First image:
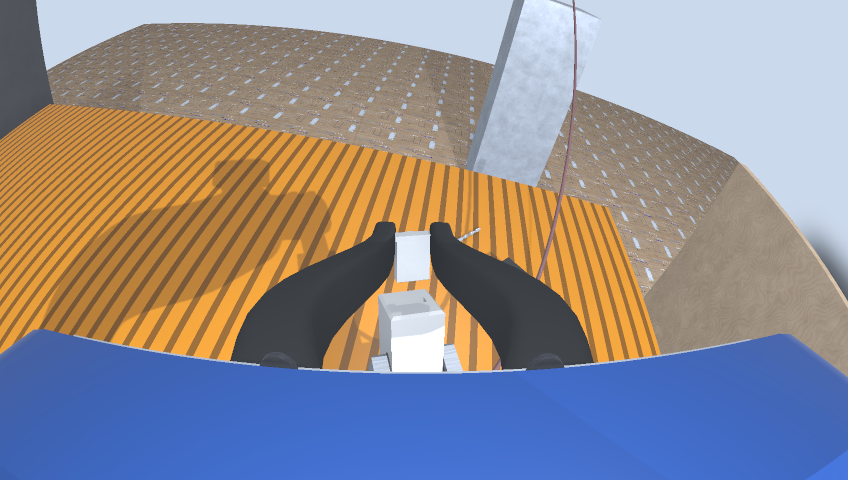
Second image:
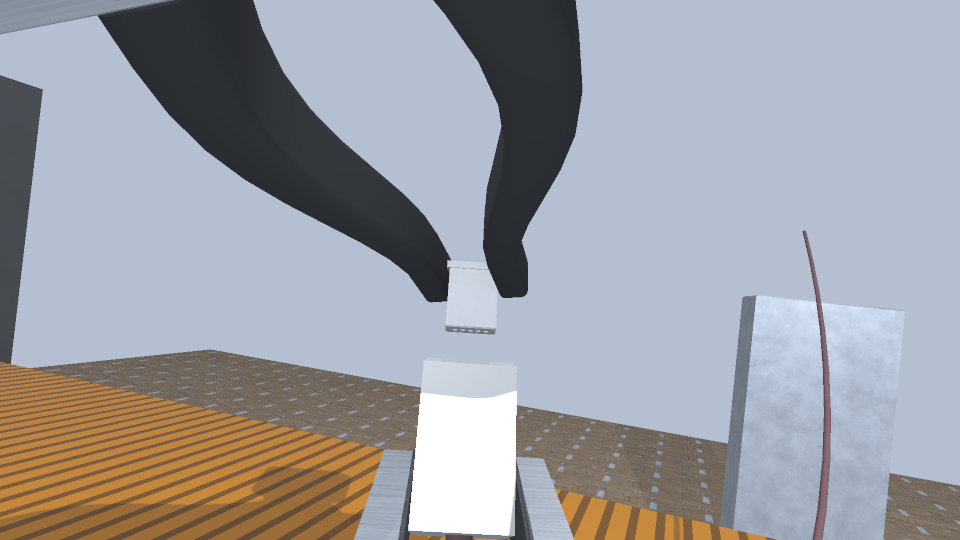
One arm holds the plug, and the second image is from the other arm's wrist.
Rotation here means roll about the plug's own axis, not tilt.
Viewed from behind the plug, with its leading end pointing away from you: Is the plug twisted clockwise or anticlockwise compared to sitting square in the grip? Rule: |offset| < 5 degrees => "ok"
anticlockwise
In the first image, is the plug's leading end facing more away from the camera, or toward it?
away
